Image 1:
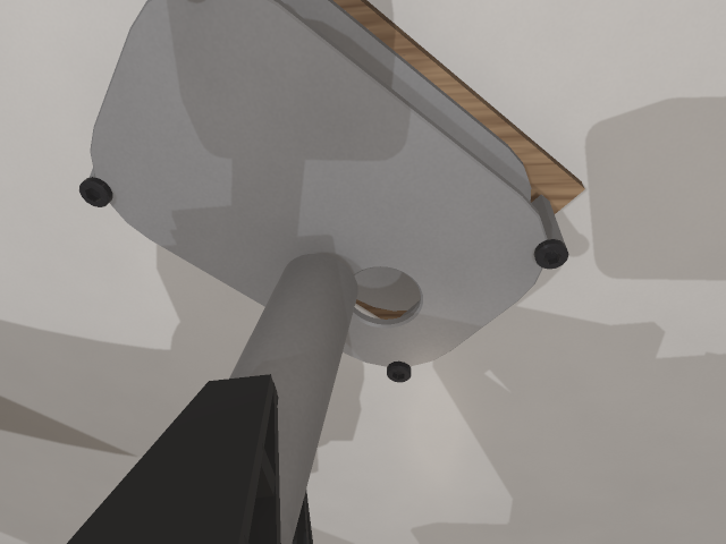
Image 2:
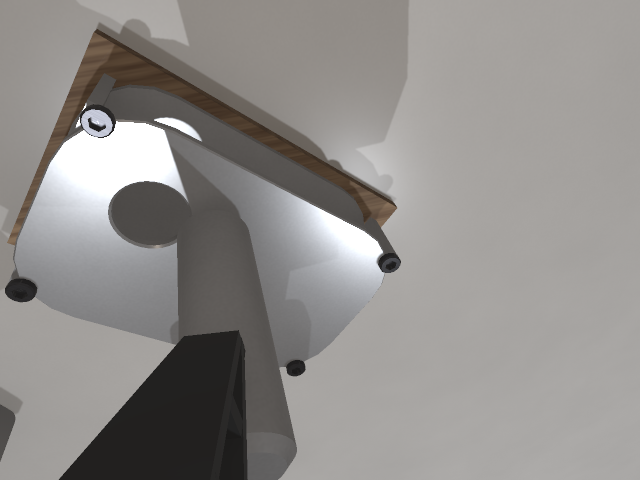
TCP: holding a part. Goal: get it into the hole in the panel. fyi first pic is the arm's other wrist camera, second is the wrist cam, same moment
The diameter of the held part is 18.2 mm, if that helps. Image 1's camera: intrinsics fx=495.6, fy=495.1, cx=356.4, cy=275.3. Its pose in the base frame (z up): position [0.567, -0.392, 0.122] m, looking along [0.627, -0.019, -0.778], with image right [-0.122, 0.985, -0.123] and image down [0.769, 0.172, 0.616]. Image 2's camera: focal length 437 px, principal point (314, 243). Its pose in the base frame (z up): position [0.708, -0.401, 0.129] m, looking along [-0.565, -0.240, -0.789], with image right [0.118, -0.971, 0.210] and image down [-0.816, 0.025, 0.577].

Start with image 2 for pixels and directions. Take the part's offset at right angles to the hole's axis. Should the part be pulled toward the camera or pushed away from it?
pulled
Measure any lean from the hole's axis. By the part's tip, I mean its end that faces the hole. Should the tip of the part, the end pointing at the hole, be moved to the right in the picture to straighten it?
Yes
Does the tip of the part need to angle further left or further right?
Further right
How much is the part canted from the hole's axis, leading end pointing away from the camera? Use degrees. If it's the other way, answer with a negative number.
-3
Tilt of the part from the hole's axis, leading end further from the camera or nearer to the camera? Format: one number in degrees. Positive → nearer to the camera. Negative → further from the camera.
3
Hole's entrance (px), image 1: (382, 298)
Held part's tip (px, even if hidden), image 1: (321, 282)
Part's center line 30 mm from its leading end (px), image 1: (286, 373)
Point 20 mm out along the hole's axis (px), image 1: (374, 359)
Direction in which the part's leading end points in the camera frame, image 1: [0.16, -0.56, 0.81]
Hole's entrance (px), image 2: (151, 216)
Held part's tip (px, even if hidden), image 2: (213, 234)
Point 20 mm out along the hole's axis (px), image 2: (143, 266)
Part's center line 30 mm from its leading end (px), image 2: (224, 322)
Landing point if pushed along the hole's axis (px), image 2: (213, 229)
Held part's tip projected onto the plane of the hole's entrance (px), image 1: (323, 275)
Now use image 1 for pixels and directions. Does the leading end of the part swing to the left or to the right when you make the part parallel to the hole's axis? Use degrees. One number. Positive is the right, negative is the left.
-3
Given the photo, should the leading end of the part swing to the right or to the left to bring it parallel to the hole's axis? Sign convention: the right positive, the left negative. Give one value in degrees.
-3
